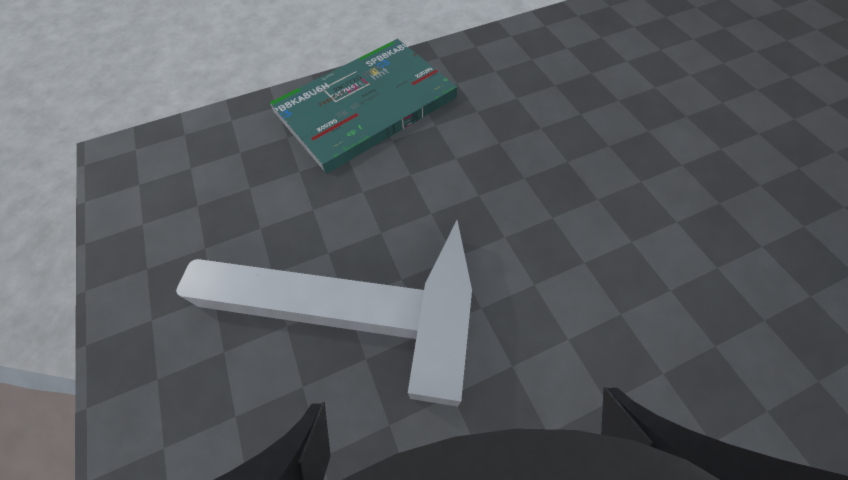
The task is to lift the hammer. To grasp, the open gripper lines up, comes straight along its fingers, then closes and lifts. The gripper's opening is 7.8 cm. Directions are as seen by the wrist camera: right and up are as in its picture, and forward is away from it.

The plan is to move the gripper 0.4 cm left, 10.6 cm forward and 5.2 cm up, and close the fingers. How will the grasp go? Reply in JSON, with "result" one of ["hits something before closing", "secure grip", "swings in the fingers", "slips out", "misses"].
{"result": "misses"}

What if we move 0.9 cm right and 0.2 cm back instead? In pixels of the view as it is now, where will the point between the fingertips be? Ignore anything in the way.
(497, 425)

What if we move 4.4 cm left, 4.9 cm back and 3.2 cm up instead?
(216, 365)

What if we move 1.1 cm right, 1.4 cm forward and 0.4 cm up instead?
(493, 388)

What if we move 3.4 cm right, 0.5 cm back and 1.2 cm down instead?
(594, 475)

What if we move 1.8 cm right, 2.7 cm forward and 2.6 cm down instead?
(506, 457)

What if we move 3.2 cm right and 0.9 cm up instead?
(579, 388)

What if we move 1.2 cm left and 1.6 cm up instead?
(422, 363)

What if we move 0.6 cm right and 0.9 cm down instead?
(485, 452)
